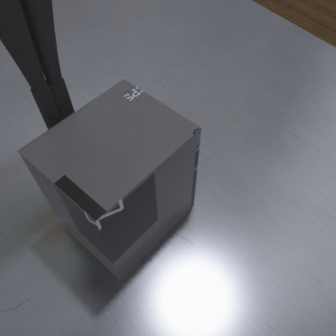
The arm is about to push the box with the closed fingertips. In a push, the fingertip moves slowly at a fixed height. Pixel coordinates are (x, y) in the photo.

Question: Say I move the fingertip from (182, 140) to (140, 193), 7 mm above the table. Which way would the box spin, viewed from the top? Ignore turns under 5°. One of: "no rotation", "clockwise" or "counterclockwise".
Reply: no rotation
